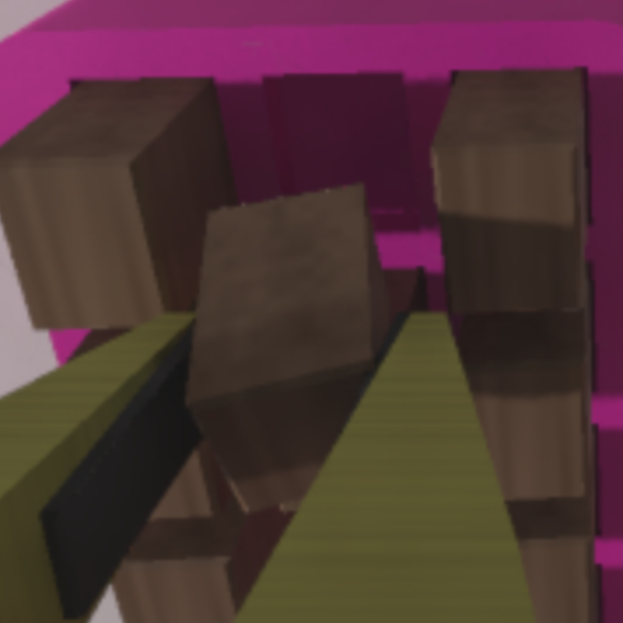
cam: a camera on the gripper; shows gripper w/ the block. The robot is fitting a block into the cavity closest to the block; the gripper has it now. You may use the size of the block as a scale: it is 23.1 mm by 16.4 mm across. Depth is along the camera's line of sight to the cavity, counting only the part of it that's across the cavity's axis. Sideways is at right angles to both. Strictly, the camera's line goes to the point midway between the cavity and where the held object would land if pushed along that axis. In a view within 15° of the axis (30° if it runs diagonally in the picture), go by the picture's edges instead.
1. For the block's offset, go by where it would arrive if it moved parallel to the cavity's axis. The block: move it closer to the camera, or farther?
Closer
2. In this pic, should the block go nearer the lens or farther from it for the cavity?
Nearer
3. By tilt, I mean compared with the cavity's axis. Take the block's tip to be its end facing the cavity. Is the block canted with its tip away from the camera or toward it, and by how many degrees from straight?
Tip toward the camera, 8.8°
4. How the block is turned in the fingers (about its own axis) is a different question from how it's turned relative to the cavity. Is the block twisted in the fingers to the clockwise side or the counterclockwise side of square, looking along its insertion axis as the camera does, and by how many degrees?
the clockwise side, 3.5 degrees
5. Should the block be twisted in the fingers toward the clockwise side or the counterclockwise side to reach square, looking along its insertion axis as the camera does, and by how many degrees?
the counterclockwise side, 3.5 degrees
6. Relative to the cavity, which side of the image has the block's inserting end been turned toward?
Left
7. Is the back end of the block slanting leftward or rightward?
It slants rightward.
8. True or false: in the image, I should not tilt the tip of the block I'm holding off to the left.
True
